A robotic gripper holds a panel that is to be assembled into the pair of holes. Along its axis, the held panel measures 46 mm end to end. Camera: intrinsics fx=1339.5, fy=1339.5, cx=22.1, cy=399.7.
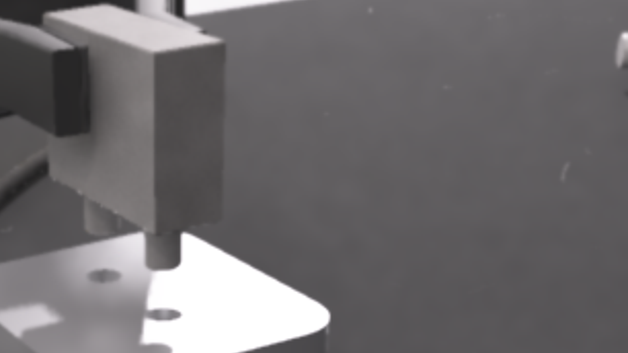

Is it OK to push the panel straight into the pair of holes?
Yes. It's lined up and straight, so slide it straight in.
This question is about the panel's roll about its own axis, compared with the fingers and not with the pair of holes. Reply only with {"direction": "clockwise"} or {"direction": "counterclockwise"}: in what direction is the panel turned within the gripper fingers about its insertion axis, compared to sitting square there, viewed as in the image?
{"direction": "counterclockwise"}
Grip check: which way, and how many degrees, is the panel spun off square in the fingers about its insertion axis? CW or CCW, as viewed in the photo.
CCW 6°
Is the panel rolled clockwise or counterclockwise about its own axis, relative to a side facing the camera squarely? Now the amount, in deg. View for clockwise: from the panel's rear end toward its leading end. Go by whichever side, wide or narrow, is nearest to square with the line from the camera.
Counterclockwise, 30°
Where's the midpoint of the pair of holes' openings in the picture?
(132, 294)
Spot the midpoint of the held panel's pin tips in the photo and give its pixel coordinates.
(131, 247)
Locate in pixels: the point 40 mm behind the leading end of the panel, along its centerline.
(129, 56)
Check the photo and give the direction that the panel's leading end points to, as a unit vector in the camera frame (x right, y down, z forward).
[0.05, 0.89, 0.45]
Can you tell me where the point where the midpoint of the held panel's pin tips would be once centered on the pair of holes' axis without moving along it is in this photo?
(132, 247)
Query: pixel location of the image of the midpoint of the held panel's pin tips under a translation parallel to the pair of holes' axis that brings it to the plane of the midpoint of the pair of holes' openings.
(132, 294)
